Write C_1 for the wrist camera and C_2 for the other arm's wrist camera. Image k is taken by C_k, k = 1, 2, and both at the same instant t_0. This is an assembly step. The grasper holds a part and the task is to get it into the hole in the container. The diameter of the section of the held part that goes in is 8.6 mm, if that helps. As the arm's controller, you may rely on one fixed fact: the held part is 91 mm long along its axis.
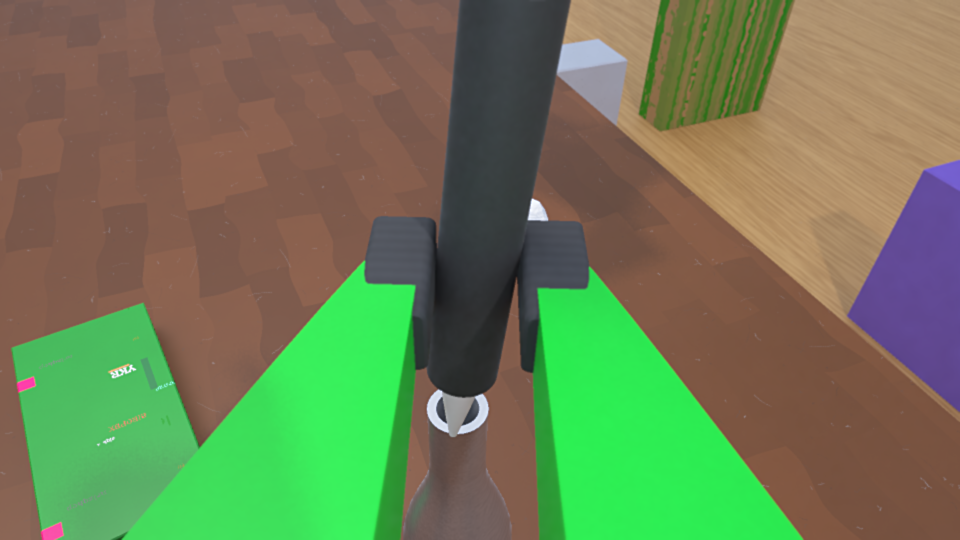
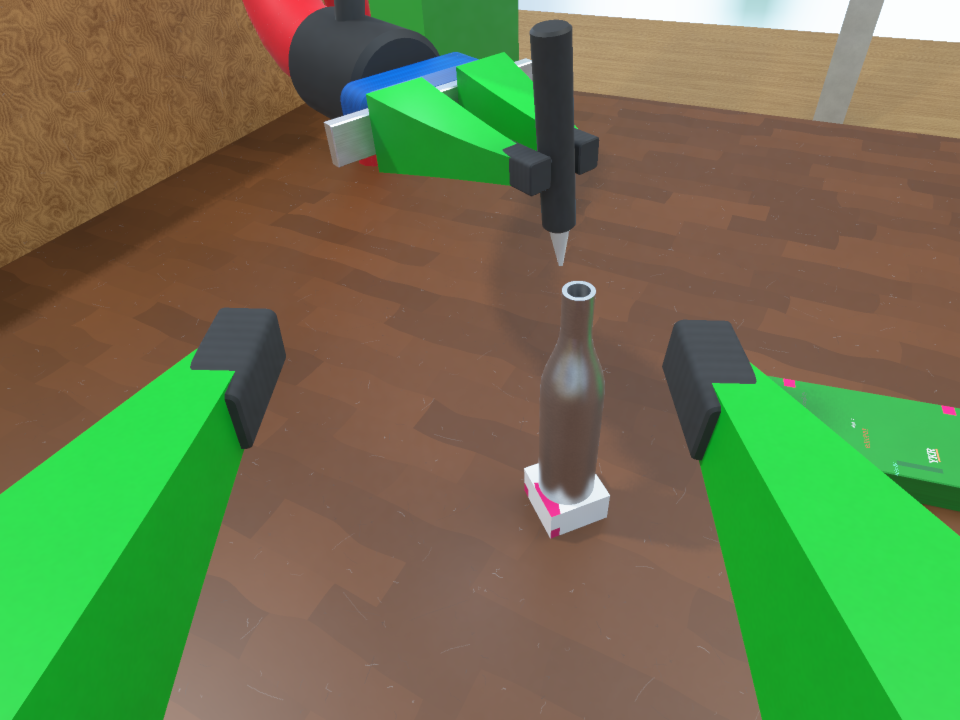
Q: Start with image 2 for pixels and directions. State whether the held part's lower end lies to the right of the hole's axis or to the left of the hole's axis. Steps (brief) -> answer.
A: Lower end at [560, 264], hole at [578, 290]
Gap along the axis ≈ 6.5 mm
Pushed straight in, it lands at [560, 278]
Its miss has a component of 19.2 px to the left
Scale that way ≈ 2.47 px/mm
Offset = 19.2 / 2.47 = 7.8 mm
=> left
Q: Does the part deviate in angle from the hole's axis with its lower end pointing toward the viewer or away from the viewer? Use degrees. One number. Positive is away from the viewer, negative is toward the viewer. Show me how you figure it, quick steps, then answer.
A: Lower end at [560, 264]
50 mm back along its center line: [555, 150]
If it were straight, that would be at [565, 146]
The difference has a component of 3.5 px toward the viewer
At about 1.21 px/mm, that's 3.5 / 1.21 = 2.9 mm
Its upper end leans asin(2.9 / 50) = 3° that way, so its lower end points away from the viewer
=> +3
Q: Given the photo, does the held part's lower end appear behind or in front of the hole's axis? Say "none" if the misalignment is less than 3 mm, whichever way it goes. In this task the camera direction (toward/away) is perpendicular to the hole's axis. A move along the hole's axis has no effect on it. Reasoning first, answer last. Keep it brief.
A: Image 2: lower end at [560, 264], hole at [578, 290]
Image 1: lower end at [453, 433], hole at [457, 408]
Let g be the gap along the axis, d the offset away from image 2's camera, and s the offset to the right in image 2
s ≈ -7.8 mm
In image 2 it looks 10.0 mm out along the axis: 0.81 g + 0.59 d + 0.01 s = 10.0
In image 1 it looks -5.0 mm out along the axis: 0.61 g - 0.53 d + 0.59 s = -5.0
Solving: g = 6.5 mm, d = 8.2 mm
=> behind
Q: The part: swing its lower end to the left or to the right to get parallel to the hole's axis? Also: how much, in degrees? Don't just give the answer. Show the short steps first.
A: Lower end at [560, 264]
50 mm back along its center line: [555, 150]
If it were straight, that would be at [565, 146]
The difference has a component of 9.4 px to the left
At about 2.86 px/mm, that's 9.4 / 2.86 = 3.3 mm
Its upper end leans asin(3.3 / 50) = 4° that way, so its lower end points to the right
=> left, 4°
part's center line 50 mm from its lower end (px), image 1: [480, 242]
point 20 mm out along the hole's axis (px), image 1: [457, 346]
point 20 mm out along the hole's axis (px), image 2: [581, 248]
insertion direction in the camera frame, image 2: [0.05, 0.74, 0.67]
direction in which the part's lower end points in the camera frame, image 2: [0.13, 0.70, 0.70]
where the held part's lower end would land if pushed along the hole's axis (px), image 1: [453, 452]
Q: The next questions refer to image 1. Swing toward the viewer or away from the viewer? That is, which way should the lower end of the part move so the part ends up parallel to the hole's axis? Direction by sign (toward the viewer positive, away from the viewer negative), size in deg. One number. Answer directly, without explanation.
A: +1
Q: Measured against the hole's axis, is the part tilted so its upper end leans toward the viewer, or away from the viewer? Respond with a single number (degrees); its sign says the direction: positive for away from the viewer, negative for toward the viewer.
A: -1
